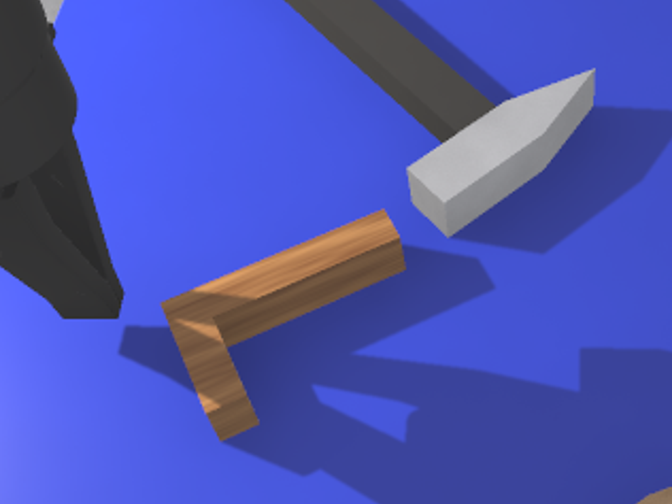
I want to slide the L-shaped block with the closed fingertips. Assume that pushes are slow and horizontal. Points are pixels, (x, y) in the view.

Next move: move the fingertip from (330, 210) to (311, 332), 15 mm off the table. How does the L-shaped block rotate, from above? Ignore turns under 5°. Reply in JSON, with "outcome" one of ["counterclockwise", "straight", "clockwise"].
{"outcome": "clockwise"}
